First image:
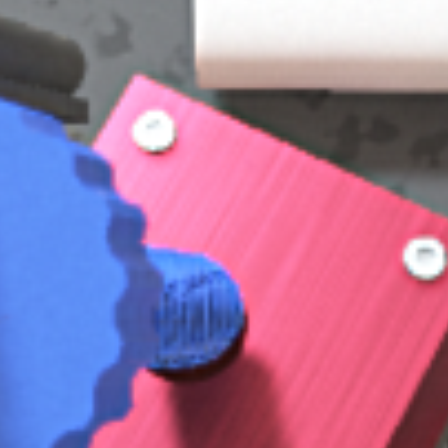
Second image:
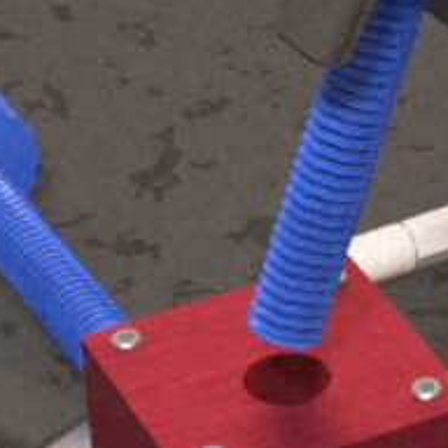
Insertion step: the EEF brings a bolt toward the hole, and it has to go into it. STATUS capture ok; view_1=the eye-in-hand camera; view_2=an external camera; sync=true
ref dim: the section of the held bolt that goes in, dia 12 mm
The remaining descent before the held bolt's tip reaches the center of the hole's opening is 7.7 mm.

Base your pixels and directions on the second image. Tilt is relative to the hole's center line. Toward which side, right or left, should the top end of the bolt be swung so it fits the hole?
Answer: left

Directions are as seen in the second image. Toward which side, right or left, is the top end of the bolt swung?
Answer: right

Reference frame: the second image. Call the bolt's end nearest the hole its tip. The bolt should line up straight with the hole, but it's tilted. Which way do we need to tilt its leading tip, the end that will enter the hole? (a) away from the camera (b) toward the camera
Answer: a

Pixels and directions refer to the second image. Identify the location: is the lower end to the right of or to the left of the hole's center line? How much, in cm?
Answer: Left, 0.01 cm
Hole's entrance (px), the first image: [186, 324]
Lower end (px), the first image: [188, 308]
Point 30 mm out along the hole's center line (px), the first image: [158, 220]
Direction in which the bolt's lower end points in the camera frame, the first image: [0.18, 0.00, 0.98]
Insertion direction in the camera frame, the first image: [0.02, 0.32, 0.95]
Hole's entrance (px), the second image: [286, 378]
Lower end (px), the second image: [283, 331]
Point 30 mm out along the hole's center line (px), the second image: [276, 211]
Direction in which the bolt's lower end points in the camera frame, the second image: [-0.28, 0.89, 0.36]
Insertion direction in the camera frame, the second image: [0.04, 0.85, 0.52]
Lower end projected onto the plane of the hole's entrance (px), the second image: [285, 373]
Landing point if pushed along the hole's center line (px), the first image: [195, 332]
